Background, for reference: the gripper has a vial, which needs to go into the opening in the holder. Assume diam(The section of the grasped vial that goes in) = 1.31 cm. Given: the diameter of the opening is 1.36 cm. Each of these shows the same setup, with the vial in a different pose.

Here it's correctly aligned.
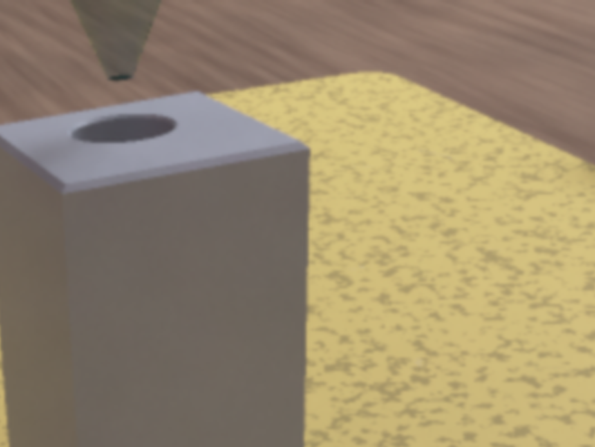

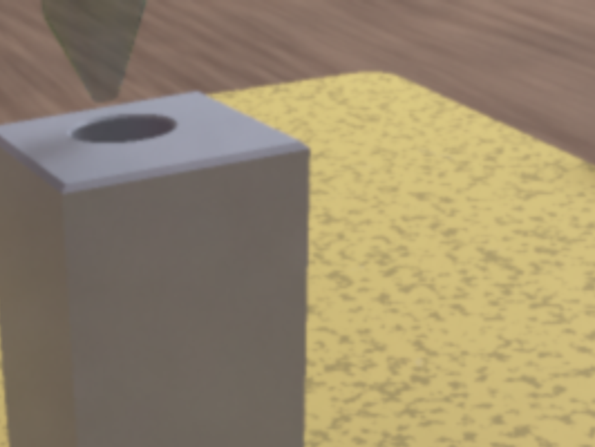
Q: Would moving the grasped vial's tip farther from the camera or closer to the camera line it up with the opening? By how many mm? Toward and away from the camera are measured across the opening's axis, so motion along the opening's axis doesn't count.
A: closer, 0.3 mm

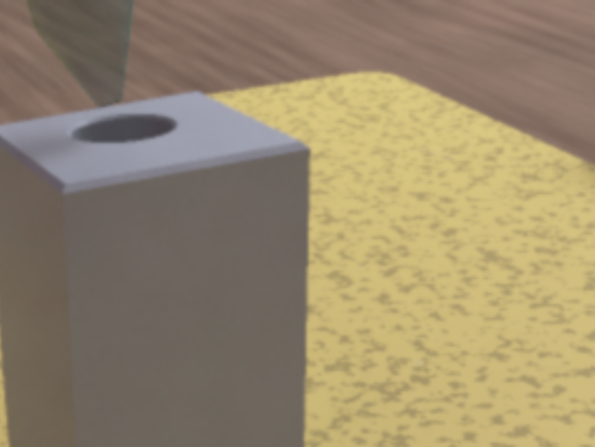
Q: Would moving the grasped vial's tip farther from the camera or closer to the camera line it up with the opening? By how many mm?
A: farther, 1.0 mm

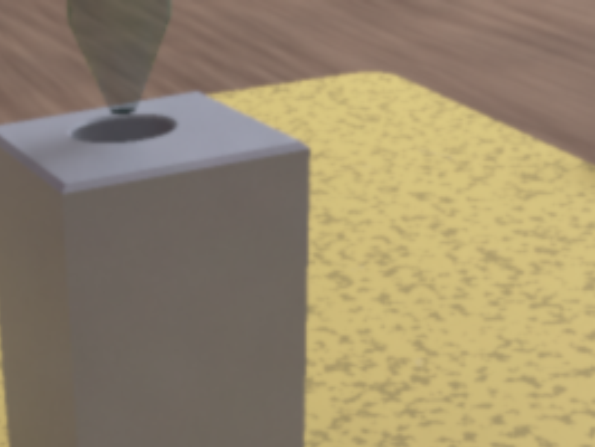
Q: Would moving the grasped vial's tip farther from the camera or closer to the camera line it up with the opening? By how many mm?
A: farther, 0.1 mm

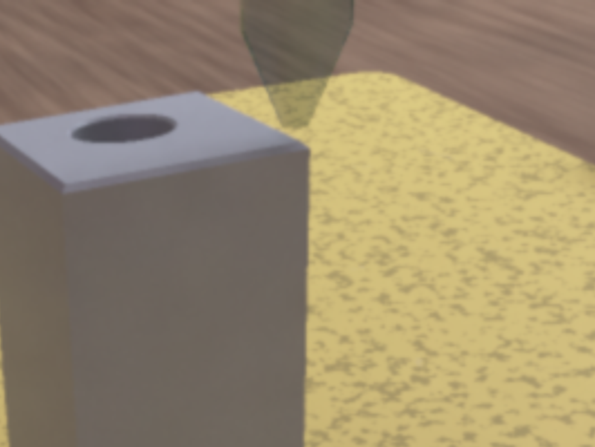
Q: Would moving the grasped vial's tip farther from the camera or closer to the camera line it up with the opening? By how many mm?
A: farther, 10.4 mm

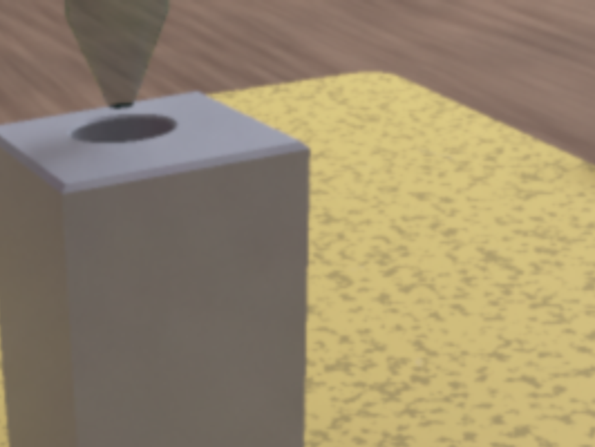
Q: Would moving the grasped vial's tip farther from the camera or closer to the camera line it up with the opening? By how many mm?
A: farther, 0.1 mm

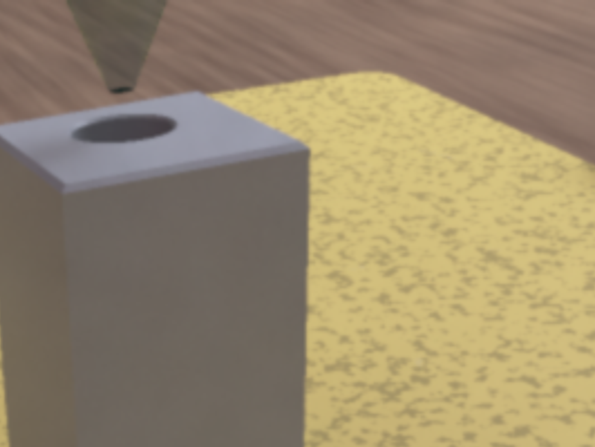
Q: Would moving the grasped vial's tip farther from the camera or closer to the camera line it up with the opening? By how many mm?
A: closer, 0.1 mm

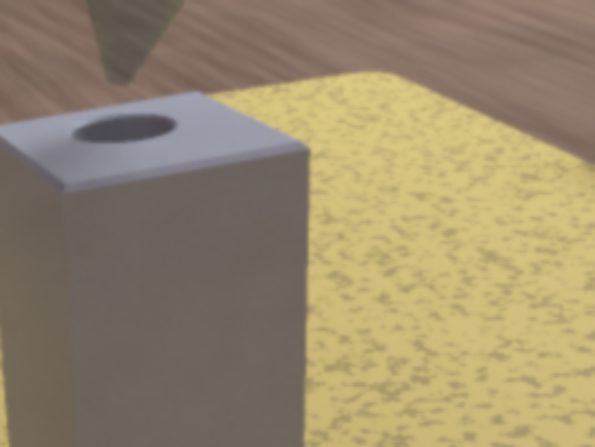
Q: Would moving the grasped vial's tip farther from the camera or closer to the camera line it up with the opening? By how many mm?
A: closer, 1.6 mm
